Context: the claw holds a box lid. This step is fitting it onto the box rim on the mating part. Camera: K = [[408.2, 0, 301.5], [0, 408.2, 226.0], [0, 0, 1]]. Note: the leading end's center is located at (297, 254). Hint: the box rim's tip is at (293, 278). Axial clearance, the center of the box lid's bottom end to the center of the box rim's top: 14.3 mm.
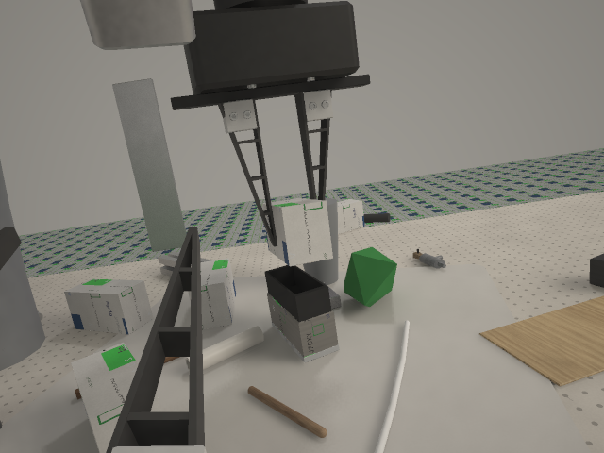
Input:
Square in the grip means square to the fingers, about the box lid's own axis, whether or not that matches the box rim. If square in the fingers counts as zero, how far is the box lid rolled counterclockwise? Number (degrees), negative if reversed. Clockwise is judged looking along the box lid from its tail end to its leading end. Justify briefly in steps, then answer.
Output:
Across its leading end, its midline runs from (277, 257) to (317, 250)
Square in the fingers, that would run from (277, 257) to (317, 250)
So it's rolled about 0°
Answer: 0

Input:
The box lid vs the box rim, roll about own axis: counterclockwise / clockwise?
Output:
Clockwise

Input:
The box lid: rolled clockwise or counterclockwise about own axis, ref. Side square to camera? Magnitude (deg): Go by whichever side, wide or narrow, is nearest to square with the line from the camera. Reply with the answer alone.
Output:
14° counterclockwise

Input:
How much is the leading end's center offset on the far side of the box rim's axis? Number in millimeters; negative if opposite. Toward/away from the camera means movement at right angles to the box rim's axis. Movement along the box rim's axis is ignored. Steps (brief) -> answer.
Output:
Leading end at (297, 254), box rim at (293, 278)
Gap along the axis ≈ 14.3 mm
Pushed straight on, it lands at (300, 274)
Its miss has a component of 2.7 px to the far side
Scale that way ≈ 0.53 px/mm
Offset = 2.7 / 0.53 = 5.1 mm
Answer: 5.1

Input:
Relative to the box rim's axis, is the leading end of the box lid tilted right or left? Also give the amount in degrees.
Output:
1° left

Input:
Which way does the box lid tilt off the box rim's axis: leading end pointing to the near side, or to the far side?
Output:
Near side

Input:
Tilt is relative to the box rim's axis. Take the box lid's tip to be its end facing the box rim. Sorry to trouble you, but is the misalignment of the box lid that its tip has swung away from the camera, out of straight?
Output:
No

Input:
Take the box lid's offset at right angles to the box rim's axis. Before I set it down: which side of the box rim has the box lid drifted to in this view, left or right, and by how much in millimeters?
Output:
Right, 5.0 millimeters

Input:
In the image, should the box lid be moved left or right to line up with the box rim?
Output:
Left

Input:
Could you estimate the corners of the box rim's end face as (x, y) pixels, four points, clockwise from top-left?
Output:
(264, 271), (292, 263), (328, 286), (295, 296)

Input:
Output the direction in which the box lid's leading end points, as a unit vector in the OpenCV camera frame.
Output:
[0.13, 0.98, 0.13]

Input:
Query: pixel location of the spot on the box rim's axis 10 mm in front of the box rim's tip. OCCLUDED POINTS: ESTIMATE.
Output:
(291, 264)

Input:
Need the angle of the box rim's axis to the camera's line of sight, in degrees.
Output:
70
